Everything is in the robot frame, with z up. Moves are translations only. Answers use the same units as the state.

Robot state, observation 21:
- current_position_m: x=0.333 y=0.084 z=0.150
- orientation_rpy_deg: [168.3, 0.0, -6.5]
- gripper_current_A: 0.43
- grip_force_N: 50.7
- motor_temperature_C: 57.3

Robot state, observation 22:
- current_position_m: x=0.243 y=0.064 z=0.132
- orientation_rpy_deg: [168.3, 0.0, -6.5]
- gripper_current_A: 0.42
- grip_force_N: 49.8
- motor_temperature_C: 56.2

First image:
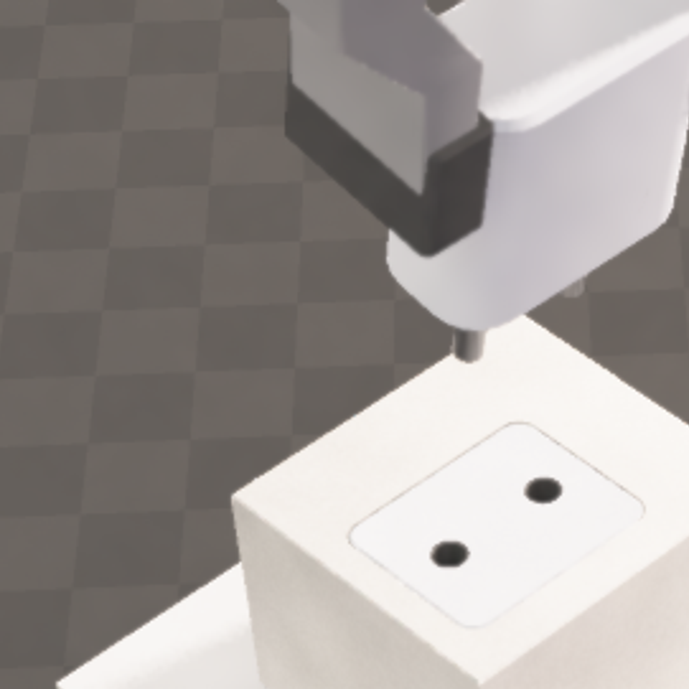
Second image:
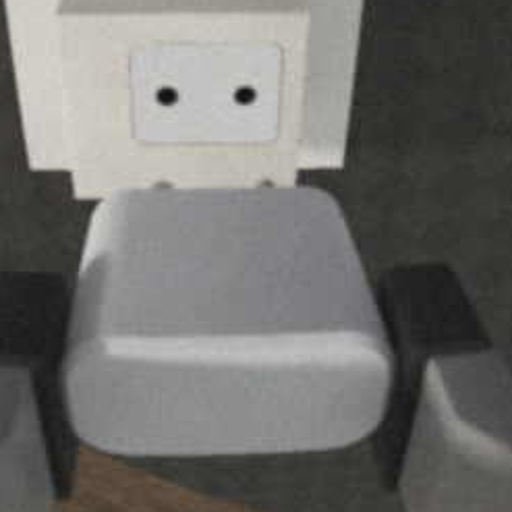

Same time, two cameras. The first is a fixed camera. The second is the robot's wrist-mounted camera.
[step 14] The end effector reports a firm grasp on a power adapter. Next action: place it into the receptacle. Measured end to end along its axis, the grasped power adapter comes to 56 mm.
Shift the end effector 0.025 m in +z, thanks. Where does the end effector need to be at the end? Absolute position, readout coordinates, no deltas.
x=0.243 y=0.064 z=0.157
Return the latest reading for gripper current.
0.42 A
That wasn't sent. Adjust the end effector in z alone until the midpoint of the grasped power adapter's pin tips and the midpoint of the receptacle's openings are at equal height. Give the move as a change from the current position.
x=0.000 y=0.000 z=-0.045
